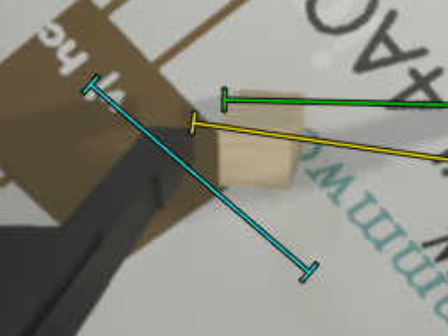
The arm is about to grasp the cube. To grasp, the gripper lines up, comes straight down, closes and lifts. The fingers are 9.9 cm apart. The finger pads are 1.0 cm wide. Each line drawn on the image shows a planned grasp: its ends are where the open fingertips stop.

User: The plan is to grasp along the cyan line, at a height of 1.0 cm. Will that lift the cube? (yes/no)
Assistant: no
